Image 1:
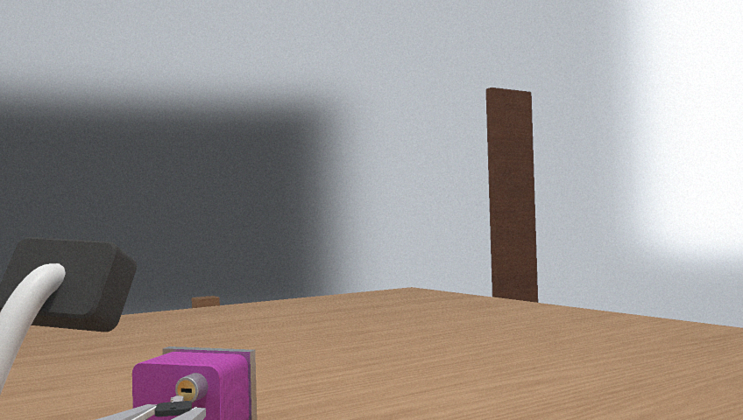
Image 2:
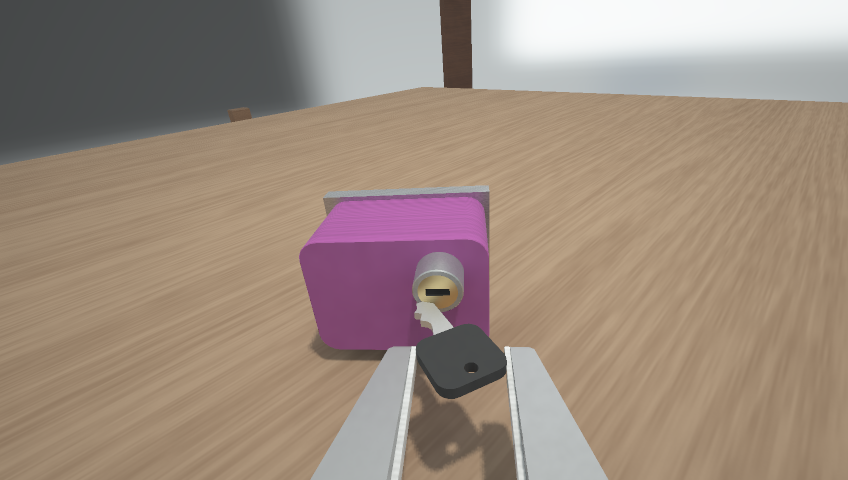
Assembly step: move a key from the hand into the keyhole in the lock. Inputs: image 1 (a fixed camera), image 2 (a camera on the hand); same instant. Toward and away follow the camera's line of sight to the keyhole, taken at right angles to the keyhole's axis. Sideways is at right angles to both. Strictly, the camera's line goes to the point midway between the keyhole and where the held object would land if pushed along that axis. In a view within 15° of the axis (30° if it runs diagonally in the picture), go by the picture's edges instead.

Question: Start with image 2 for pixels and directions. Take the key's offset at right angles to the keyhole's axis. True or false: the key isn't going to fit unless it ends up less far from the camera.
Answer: True
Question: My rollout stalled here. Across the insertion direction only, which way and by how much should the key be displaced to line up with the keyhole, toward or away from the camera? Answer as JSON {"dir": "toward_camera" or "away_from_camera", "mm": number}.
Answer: {"dir": "toward_camera", "mm": 6.3}
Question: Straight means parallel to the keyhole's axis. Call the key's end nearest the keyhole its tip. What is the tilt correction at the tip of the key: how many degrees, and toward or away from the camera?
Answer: 8° toward the camera
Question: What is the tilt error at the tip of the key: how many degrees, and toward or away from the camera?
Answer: 8° away from the camera
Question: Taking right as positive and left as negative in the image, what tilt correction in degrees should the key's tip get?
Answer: 29°
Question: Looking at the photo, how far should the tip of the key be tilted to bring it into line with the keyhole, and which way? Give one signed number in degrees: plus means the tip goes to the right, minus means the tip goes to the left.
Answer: 29°
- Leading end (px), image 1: (177, 397)
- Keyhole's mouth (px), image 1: (186, 390)
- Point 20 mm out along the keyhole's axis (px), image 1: (168, 398)
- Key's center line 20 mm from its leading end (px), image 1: (174, 404)
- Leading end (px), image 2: (419, 305)
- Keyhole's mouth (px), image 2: (437, 292)
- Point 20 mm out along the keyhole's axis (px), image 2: (433, 331)
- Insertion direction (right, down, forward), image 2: [0.08, -0.47, 0.88]
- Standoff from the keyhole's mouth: 0.08 cm
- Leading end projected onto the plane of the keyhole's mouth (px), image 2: (420, 304)
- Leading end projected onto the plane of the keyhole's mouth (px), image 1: (178, 397)
